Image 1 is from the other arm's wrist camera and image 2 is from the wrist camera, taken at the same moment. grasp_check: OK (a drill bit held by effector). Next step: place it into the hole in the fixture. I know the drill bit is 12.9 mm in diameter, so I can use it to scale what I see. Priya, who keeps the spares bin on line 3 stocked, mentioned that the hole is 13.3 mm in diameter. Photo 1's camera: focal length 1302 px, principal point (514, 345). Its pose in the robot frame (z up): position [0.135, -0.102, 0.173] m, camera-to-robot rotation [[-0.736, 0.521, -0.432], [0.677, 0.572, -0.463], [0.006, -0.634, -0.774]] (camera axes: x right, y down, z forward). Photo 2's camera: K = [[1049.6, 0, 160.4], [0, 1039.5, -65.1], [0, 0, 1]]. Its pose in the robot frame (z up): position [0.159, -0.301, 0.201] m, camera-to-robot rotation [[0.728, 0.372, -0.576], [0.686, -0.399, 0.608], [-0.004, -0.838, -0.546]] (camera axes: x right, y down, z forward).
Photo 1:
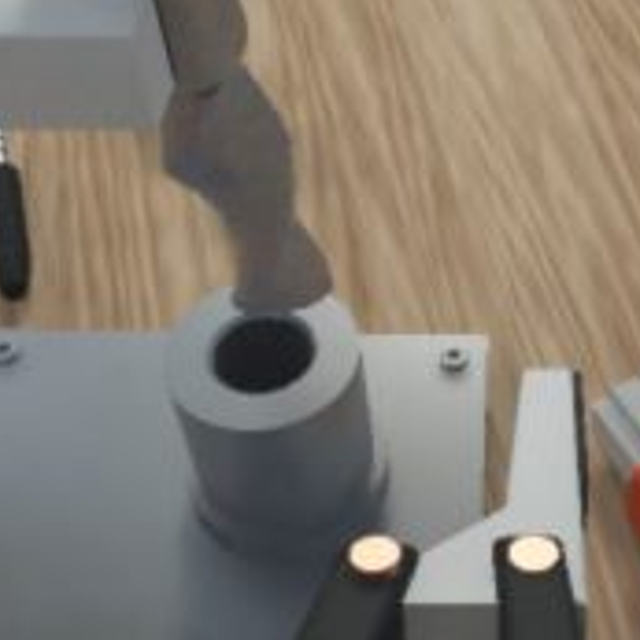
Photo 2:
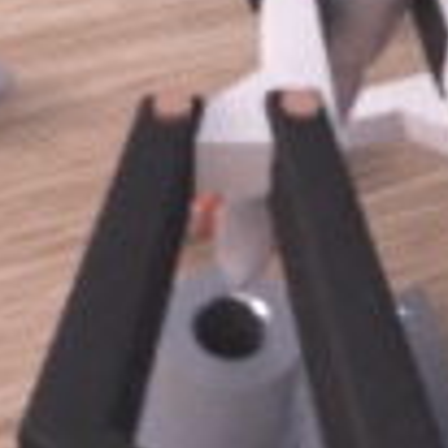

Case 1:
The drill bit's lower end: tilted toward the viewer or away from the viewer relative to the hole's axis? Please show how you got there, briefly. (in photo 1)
If it were straight, the drill bit would be seen about 43° from end-on
It's seen about 27° from end-on
Its top leans 43 - 27 = 16° toward the viewer, so its lower end points away from the viewer
So: away
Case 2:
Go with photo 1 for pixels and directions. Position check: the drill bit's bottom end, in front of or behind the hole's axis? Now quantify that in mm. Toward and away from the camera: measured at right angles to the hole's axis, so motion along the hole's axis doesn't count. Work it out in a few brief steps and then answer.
Photo 1: lower end at (283, 293), hole at (261, 350)
Photo 2: lower end at (232, 260), hole at (230, 325)
Let g be the gap along the axis, d the offset away from photo 1's camera, and s the offset to the right in photo 1
s ≈ 4.2 mm
In photo 1 it looks 6.6 mm out along the axis: 0.65 g + 0.76 d - 0.01 s = 6.6
In photo 2 it looks 11.0 mm out along the axis: 0.59 g - 0.35 d + 0.73 s = 11.0
Solving: g = 12.4 mm, d = -1.8 mm
So: in front, 1.8 mm
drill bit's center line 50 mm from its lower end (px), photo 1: (185, 58)
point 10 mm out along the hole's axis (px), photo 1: (250, 301)
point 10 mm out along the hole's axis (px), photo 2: (232, 289)
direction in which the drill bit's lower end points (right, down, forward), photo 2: [-0.28, 0.80, 0.52]
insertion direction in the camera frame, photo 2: [0.00, 0.84, 0.55]
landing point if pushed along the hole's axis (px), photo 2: (230, 304)
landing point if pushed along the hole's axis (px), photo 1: (295, 354)
